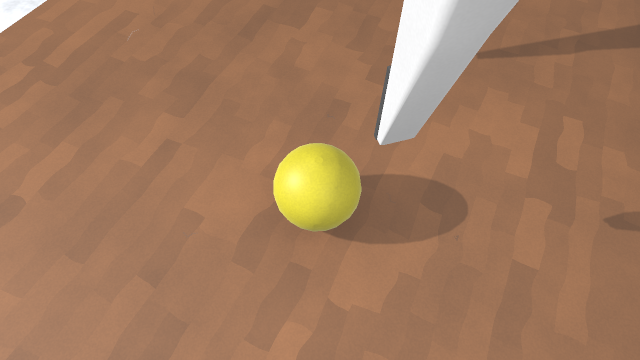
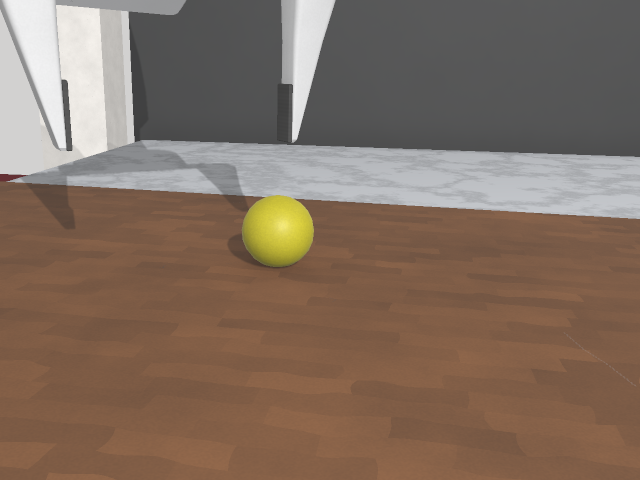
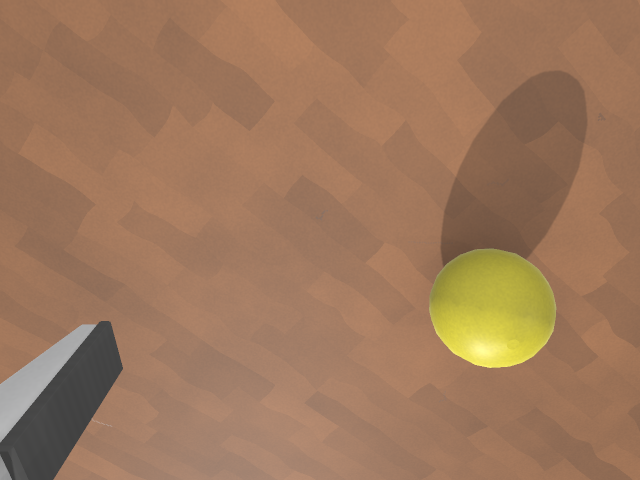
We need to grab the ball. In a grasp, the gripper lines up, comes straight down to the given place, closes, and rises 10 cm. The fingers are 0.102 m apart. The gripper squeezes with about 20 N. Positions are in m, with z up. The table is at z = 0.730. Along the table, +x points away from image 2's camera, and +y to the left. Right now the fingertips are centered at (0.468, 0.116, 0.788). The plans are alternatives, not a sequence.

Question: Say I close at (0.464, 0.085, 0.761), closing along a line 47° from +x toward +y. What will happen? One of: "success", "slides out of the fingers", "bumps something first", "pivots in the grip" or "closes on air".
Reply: slides out of the fingers

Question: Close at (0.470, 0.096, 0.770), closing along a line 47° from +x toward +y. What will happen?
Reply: The fingers miss it, and close on air.

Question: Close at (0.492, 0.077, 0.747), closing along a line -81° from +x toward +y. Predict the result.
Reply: A finger catches its edge, and pushes it aside.

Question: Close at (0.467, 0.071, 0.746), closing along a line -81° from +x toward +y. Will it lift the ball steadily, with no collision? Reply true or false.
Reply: true

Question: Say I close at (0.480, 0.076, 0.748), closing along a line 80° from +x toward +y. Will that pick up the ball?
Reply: Yes

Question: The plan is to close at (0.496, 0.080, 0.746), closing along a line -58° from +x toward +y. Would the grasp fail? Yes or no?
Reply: Yes

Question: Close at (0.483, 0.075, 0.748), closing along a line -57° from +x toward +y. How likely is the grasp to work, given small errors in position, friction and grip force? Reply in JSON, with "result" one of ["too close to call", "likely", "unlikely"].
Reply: {"result": "likely"}
